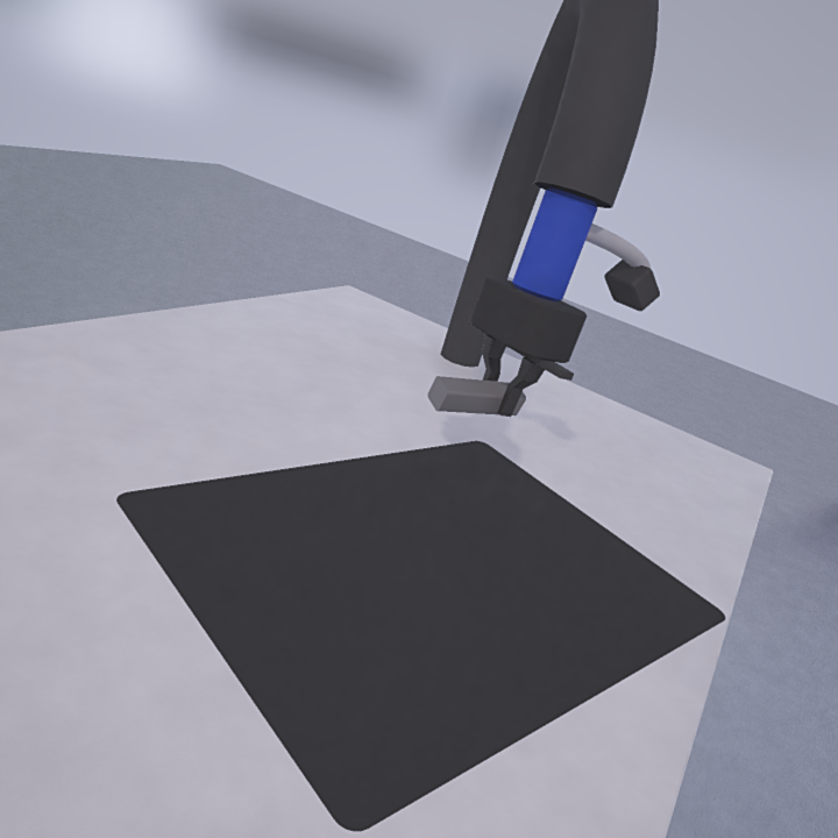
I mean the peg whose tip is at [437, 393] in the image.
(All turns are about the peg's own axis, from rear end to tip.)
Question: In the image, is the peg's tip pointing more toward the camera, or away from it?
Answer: Toward
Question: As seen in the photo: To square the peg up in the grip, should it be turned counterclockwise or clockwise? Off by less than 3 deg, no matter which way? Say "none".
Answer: Counterclockwise
